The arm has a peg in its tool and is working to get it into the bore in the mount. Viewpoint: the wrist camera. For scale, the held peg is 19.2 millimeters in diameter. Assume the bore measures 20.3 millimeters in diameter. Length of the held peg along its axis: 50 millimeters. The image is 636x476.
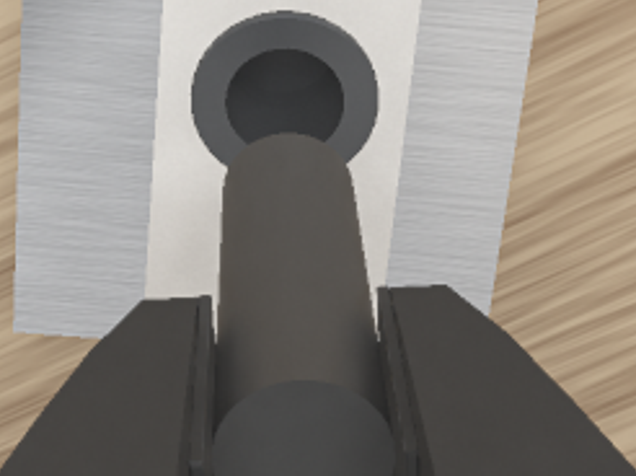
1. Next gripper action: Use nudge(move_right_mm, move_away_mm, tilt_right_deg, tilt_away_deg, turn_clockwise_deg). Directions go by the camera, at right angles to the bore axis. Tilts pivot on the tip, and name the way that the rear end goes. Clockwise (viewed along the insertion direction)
nudge(0.2, 0.3, 0, 0, 0)
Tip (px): x=288, y=192
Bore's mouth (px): x=284, y=103
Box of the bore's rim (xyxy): [225, 48, 344, 156]
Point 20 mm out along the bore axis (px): x=288, y=165
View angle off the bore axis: 28°
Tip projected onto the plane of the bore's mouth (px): x=283, y=101
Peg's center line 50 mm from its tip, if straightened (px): x=301, y=456
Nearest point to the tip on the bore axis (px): x=289, y=193
